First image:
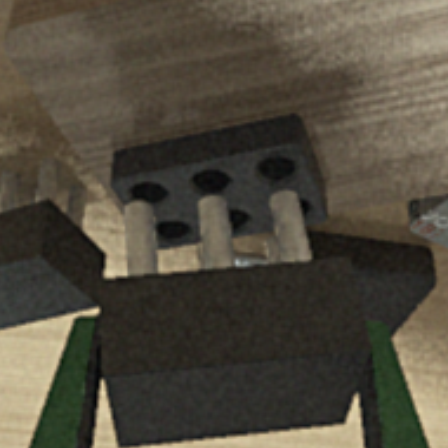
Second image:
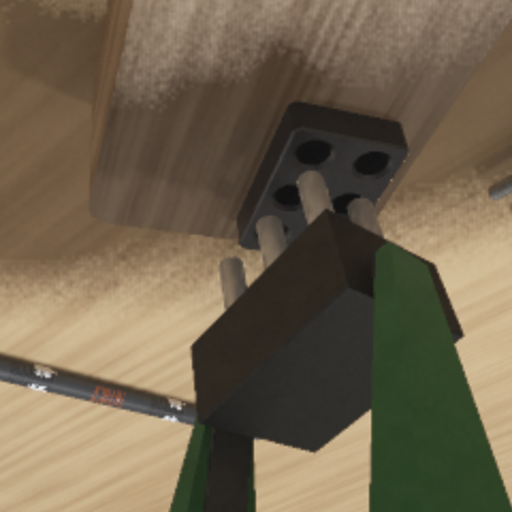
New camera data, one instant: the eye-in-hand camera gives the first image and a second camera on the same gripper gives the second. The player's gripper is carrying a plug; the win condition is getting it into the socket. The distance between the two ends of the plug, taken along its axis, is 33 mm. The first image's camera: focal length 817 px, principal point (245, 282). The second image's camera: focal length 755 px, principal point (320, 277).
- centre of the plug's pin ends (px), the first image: (211, 227)
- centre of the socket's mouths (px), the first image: (221, 203)
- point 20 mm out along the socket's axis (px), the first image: (220, 297)
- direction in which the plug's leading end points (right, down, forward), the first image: [-0.14, -0.82, 0.55]
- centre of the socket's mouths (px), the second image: (319, 202)
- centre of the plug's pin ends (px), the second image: (294, 236)
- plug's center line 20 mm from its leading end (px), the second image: (314, 318)
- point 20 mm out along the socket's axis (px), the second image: (335, 284)
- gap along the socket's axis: 0.0103 m
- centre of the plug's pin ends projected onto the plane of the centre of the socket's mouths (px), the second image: (287, 195)
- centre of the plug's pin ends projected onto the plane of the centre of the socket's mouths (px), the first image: (212, 179)
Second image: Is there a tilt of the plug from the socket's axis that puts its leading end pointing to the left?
yes
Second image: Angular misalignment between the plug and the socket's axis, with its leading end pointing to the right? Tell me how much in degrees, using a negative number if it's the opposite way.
-4
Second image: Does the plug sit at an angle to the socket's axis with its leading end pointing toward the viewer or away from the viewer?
away
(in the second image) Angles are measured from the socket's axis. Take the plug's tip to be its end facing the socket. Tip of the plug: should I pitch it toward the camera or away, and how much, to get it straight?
Toward, 7°
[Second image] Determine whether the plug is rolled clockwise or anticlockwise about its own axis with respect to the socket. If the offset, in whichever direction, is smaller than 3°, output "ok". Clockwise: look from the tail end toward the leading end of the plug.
clockwise
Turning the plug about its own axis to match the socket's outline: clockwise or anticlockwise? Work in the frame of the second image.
anticlockwise
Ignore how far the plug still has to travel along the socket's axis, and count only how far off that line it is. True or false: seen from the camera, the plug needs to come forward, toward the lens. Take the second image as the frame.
False
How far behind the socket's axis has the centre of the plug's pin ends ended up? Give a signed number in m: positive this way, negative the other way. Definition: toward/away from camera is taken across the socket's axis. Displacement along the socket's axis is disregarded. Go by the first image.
-0.0068
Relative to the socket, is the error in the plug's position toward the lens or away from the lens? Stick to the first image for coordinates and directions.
Toward the lens
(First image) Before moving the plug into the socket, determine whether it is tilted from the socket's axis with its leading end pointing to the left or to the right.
left
